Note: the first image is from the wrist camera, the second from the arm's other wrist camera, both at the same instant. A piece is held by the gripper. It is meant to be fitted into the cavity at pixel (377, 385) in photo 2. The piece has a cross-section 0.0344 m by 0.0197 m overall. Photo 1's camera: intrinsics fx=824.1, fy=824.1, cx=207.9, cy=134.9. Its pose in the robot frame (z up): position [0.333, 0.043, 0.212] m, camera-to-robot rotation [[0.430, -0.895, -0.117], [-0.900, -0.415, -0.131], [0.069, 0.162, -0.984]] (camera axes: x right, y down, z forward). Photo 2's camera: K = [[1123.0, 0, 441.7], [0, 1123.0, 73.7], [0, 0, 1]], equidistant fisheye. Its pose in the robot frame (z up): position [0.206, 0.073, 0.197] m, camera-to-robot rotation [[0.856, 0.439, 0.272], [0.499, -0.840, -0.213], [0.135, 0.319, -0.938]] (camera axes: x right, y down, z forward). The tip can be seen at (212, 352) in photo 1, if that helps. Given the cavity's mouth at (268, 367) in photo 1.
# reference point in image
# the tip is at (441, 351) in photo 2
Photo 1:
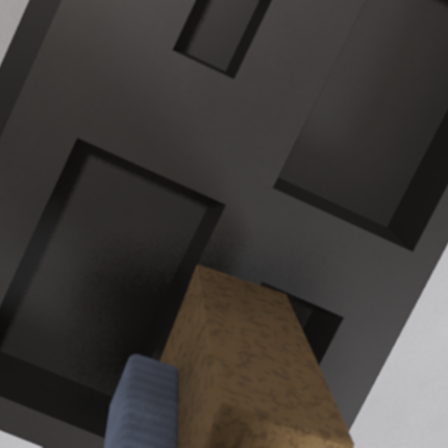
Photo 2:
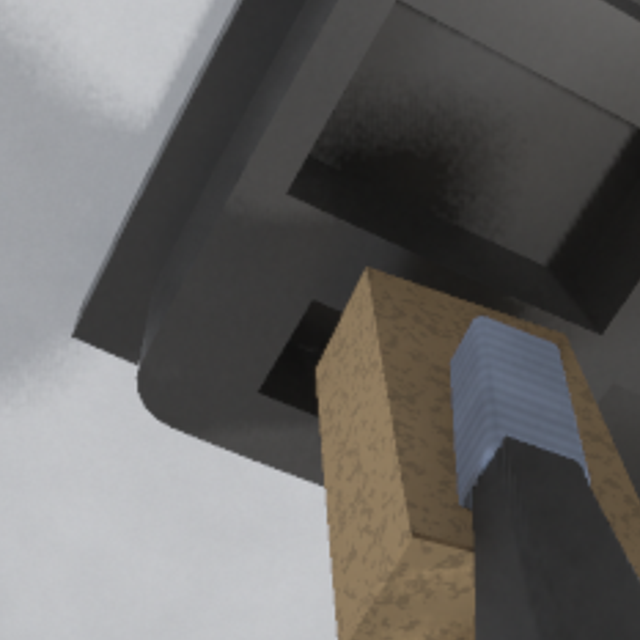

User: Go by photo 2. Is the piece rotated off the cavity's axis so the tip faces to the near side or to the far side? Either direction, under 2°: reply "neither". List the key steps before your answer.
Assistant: If it were straight, the piece would be seen about 34° from end-on
It's seen about 34° from end-on
Its tail end leans 34 - 34 = 0°
So: neither

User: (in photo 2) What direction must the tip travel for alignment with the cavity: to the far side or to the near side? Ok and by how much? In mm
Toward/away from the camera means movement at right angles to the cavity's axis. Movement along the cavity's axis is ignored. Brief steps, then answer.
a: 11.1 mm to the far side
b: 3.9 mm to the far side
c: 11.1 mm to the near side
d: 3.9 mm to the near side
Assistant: Photo 2: tip at (441, 351), cavity at (377, 385)
Photo 1: tip at (212, 352), cavity at (268, 367)
Let g be the gap along the axis, d the offset away from photo 2's camera, and s the offset to the right in photo 2
s ≈ 11.3 mm
In photo 2 it looks -3.9 mm out along the axis: 0.57 g + 0.82 d - 0.04 s = -3.9
In photo 1 it looks -10.3 mm across the axis (right is positive): 1.0 d + 0.07 s = -10.3
Solving: g = 9.9 mm, d = -11.1 mm
So: a

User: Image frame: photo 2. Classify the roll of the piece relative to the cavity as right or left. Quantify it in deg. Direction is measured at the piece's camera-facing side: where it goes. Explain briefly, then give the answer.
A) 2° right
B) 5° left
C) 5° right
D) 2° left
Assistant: Across its tip, its midline runs from (343, 318) to (534, 380)
Matched to the cavity, that would run from (347, 311) to (530, 387)
So it's rolled about 5° left
So: B

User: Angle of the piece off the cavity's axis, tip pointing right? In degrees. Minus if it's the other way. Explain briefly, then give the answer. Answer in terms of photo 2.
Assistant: Tip at (441, 351)
10 mm back along its center line: (450, 387)
If it were straight, that would be at (450, 387)
The difference has a component of 0.0 px right
At about 6.71 px/mm, that's 0.0 / 6.71 = 0.0 mm
Its tail end leans asin(0.0 / 10) = 0° that way
So: 0
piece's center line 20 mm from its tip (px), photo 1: (220, 398)
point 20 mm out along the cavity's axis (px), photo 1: (282, 411)
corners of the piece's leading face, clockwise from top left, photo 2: (367, 268), (561, 334), (508, 424), (319, 366)
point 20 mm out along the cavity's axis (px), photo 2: (388, 457)
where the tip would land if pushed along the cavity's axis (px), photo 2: (433, 318)
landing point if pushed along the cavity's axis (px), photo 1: (209, 333)

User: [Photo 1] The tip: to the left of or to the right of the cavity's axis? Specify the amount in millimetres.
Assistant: left, 11.0 mm

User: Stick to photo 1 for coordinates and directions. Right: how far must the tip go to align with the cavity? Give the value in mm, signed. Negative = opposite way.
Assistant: 11.0
